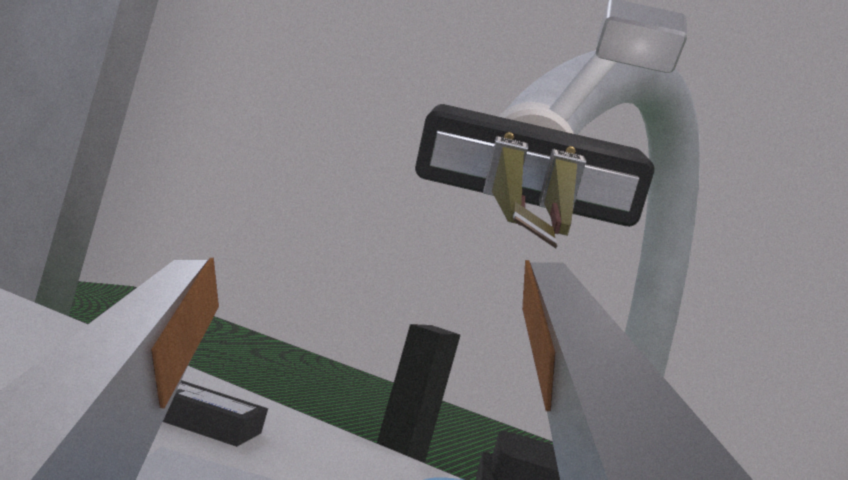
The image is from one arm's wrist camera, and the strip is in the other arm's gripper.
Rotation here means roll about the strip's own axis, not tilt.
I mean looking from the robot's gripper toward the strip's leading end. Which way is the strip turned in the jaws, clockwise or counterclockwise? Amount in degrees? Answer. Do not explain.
21 deg counterclockwise

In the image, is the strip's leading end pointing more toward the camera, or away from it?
toward

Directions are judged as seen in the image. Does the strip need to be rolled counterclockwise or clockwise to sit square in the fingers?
counterclockwise

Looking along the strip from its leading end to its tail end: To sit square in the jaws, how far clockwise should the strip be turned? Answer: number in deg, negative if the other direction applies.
-21

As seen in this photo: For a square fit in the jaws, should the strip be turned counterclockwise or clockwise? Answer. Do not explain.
counterclockwise
